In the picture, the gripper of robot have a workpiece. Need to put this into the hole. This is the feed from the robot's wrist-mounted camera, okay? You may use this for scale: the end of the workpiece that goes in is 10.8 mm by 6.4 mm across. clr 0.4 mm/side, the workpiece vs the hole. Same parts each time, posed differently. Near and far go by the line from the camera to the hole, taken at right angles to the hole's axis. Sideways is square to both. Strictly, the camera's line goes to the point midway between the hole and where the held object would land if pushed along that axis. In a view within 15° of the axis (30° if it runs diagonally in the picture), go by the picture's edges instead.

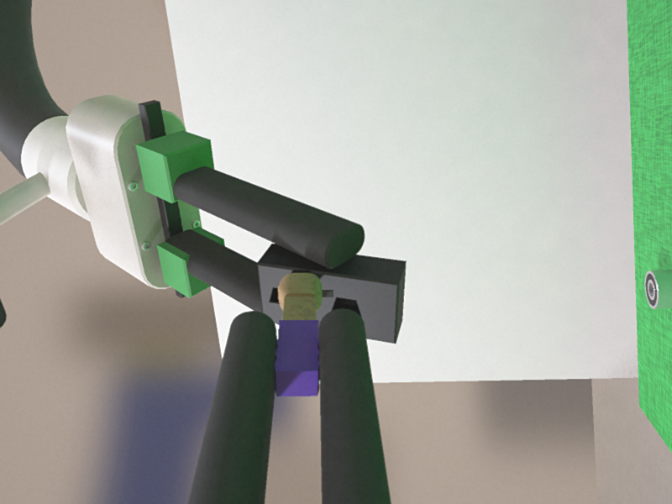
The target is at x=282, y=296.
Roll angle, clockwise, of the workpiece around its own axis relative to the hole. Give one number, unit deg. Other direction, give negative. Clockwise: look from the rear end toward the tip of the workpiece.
2
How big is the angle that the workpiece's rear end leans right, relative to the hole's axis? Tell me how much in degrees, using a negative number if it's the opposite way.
14
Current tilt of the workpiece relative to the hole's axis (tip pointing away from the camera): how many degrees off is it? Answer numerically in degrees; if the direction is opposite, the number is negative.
12
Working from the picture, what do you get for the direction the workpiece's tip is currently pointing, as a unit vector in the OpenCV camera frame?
[-0.03, -0.44, 0.90]
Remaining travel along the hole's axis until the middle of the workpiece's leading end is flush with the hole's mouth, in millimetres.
1.1 mm

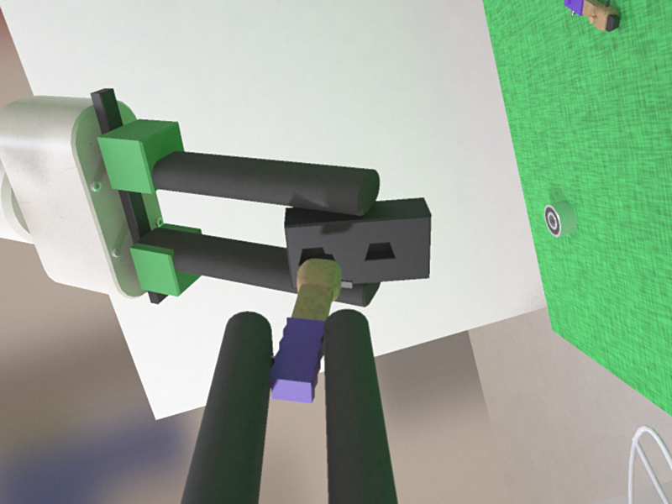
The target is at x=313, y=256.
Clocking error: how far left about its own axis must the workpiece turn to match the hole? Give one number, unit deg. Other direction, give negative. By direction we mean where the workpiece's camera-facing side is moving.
4
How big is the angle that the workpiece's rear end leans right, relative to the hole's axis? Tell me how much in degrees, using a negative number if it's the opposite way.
-11
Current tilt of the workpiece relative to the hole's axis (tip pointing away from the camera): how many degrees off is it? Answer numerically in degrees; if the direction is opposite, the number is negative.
-7
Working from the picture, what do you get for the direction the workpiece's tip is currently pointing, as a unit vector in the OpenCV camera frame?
[0.15, -0.59, 0.79]
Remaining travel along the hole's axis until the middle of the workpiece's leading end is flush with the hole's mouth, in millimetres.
8.4 mm

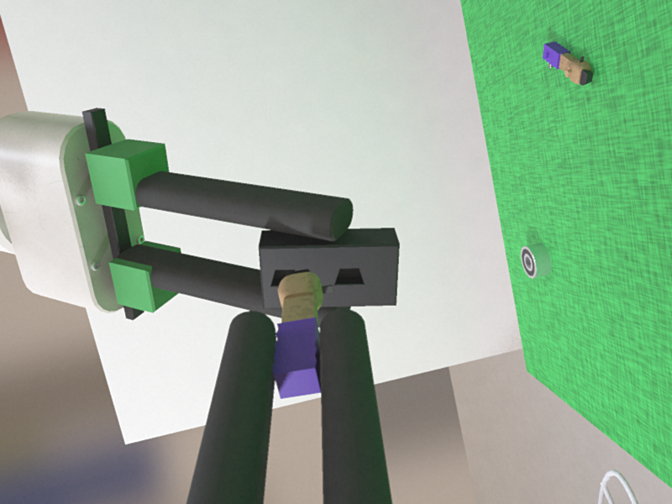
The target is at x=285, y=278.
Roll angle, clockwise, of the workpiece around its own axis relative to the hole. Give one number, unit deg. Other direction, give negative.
-9
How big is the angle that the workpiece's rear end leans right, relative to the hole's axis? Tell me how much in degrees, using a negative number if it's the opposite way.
0
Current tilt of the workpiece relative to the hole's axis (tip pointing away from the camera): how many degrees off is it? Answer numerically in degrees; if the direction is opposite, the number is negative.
0
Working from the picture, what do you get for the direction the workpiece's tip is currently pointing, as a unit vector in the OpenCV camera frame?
[-0.03, -0.44, 0.90]
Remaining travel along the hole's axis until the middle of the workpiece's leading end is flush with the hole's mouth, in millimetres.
11.0 mm

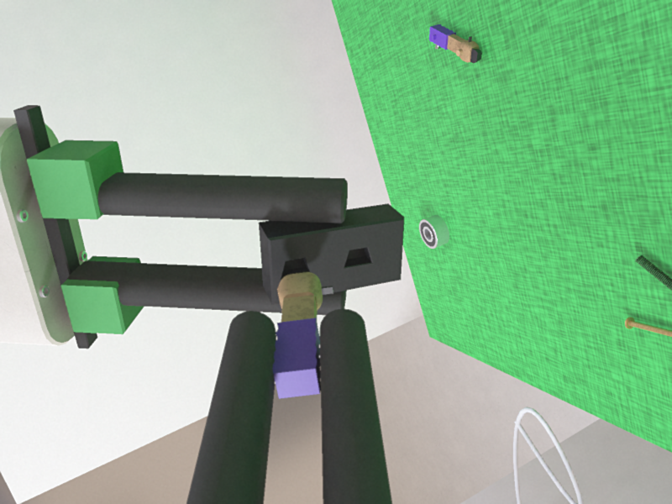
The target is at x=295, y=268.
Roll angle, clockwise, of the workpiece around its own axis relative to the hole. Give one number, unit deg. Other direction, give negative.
-7
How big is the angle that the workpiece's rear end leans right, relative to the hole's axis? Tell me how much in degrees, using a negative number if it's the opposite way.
-16
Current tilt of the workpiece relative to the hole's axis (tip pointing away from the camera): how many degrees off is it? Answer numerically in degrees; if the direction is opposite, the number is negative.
8
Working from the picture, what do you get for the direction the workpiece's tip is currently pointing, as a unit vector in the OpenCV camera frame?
[-0.03, -0.44, 0.90]
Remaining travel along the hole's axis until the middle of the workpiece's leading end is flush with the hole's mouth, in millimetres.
3.9 mm

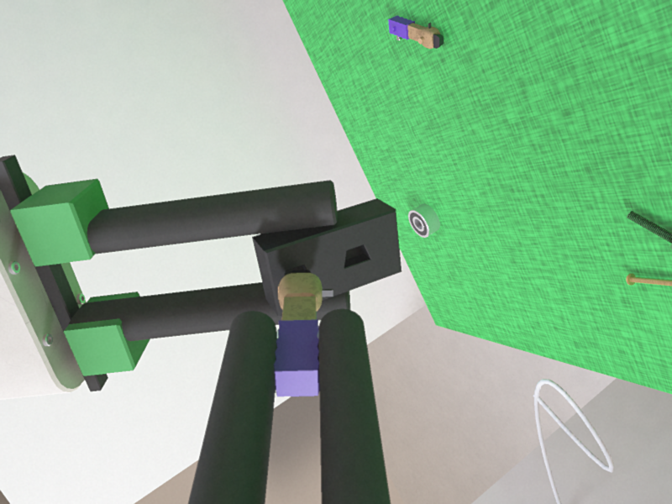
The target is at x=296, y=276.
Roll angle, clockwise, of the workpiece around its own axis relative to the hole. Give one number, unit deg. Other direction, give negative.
8
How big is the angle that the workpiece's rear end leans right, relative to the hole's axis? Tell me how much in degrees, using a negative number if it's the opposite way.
-20
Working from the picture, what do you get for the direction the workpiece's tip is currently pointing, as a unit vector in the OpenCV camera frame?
[-0.03, -0.44, 0.90]
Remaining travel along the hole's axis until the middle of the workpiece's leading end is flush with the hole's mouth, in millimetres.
1.7 mm

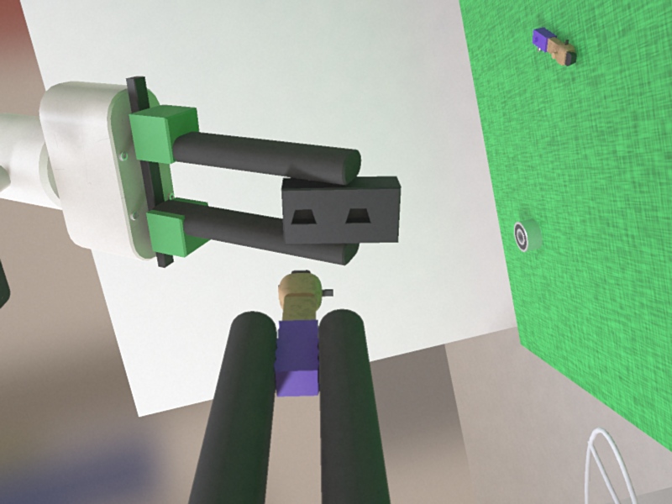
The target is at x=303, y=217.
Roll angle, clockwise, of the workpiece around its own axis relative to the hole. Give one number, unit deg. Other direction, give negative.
0
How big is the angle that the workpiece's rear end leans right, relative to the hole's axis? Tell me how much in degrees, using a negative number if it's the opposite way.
0
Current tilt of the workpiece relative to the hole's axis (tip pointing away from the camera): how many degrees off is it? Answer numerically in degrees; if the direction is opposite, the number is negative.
0
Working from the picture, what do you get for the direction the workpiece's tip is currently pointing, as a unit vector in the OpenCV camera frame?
[-0.03, -0.44, 0.90]
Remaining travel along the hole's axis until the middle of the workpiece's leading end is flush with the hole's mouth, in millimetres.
55.6 mm

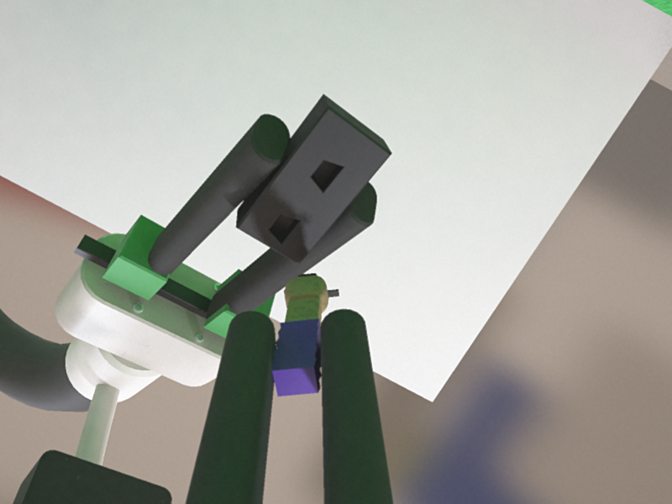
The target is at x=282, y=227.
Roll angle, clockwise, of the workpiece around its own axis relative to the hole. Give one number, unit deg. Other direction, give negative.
45
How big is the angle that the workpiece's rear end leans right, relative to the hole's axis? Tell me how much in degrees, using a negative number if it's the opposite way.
-7
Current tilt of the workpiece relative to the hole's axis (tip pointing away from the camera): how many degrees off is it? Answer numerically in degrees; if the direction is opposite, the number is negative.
6
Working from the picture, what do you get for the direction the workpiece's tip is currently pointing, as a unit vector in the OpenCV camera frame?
[0.02, -0.41, 0.91]
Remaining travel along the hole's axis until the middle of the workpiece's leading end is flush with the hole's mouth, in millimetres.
6.0 mm
